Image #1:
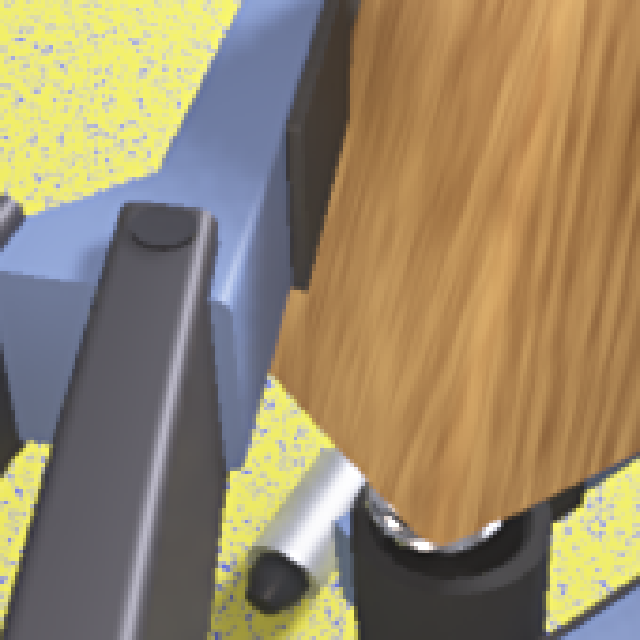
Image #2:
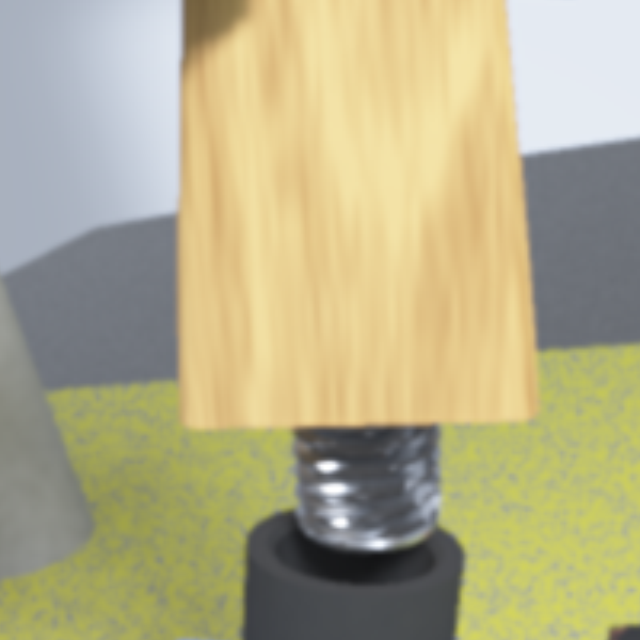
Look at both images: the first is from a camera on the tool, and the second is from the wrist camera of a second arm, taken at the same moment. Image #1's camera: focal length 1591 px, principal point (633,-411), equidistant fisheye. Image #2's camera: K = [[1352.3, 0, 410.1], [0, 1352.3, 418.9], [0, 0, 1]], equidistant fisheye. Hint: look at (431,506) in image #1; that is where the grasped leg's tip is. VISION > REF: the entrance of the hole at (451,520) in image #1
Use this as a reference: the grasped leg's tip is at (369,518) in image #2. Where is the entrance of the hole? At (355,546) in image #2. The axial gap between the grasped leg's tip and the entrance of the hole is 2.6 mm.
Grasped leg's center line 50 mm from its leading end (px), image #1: (512,178)
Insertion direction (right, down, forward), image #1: [-0.07, 0.97, 0.24]
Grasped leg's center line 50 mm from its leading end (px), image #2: (350,52)
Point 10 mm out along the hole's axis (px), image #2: (362,459)
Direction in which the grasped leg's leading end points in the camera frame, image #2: [0.02, 0.90, 0.43]
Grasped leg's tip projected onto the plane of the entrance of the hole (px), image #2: (368,540)
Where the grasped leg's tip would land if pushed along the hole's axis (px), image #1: (432,520)
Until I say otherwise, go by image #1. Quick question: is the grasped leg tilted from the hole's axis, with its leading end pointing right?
No
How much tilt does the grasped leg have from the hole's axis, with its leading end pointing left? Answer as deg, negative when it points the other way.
9
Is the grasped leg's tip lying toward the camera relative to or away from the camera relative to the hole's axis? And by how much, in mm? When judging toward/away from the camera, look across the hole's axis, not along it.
0 mm
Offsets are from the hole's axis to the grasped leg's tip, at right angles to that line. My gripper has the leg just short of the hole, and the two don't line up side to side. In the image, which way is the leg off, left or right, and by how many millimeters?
Left, 2 mm
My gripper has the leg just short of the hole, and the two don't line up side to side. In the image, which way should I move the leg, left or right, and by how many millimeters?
Right, 2 mm
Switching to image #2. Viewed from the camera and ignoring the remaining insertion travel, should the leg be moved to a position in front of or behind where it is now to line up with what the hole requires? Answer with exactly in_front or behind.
in_front
